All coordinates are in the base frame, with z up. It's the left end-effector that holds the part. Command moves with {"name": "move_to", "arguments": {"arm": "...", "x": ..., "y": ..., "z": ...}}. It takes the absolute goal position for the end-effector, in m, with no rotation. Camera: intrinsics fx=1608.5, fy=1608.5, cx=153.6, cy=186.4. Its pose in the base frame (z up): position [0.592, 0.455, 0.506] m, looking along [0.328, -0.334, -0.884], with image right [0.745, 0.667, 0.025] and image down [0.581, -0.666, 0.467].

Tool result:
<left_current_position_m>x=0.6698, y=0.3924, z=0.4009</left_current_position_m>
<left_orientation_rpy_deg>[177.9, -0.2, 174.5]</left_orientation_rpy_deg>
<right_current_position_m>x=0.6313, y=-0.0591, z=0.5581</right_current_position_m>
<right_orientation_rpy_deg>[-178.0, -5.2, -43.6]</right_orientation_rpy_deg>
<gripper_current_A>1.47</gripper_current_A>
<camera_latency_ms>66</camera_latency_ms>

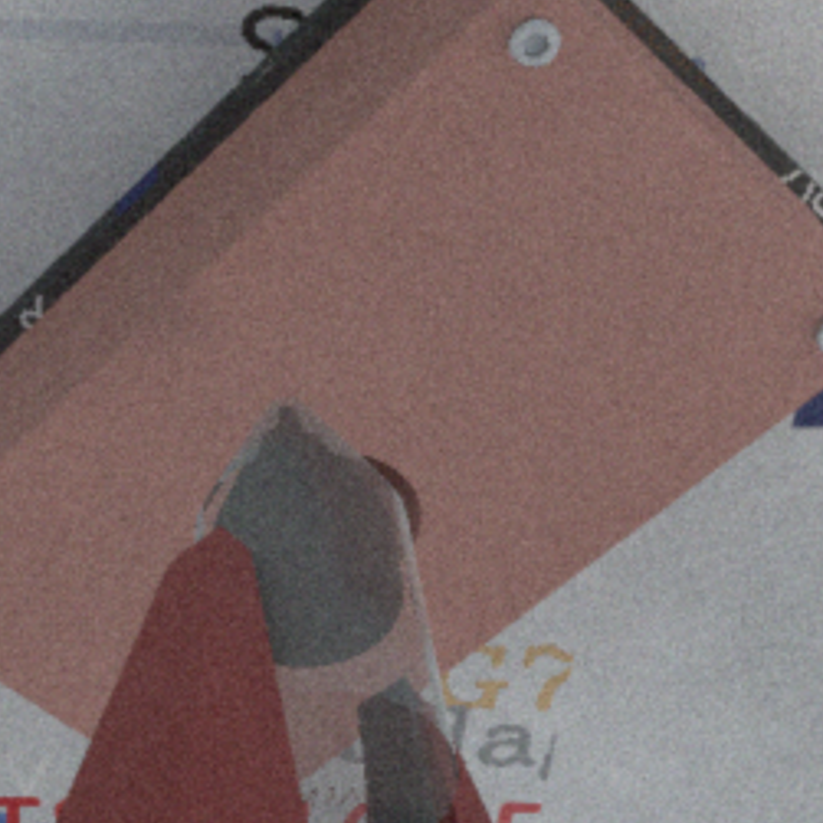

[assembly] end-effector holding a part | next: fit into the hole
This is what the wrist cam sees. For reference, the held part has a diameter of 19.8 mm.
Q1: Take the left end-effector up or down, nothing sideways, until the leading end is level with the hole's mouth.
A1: {"name": "move_to", "arguments": {"arm": "left", "x": 0.6698, "y": 0.3924, "z": 0.3889}}
